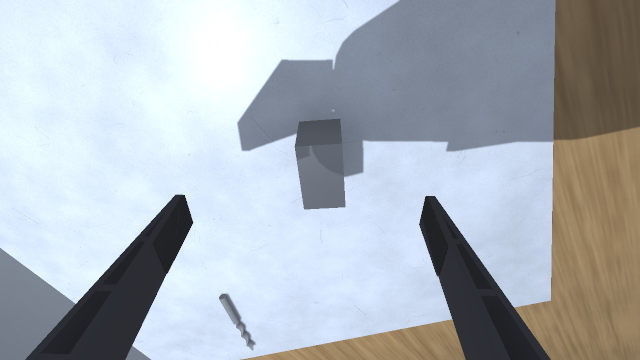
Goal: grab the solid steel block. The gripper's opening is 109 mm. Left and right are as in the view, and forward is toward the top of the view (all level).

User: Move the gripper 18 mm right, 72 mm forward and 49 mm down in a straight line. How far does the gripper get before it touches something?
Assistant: All the way
